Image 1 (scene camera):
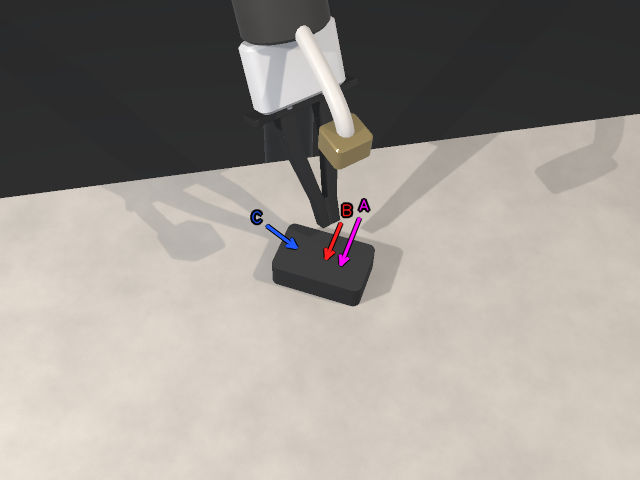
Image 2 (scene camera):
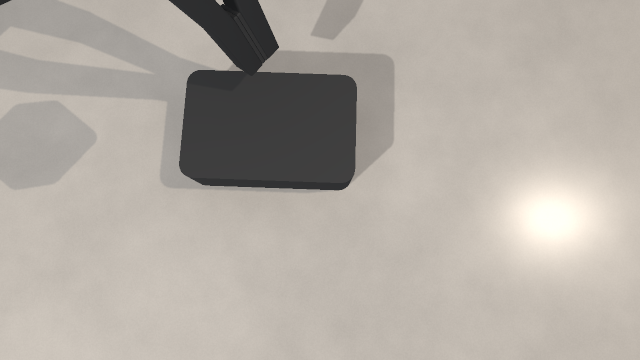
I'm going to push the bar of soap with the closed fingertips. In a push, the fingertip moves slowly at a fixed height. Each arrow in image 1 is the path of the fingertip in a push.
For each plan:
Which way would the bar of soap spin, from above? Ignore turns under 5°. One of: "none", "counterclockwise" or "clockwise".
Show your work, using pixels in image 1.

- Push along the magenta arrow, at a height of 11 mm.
Center of mass: (323, 264)
Path: (359, 218) to (341, 264)
Looking along the push, its line passes 15 mm left of the center of mass.
Pushing on the left turns it clockwise.
Answer: clockwise
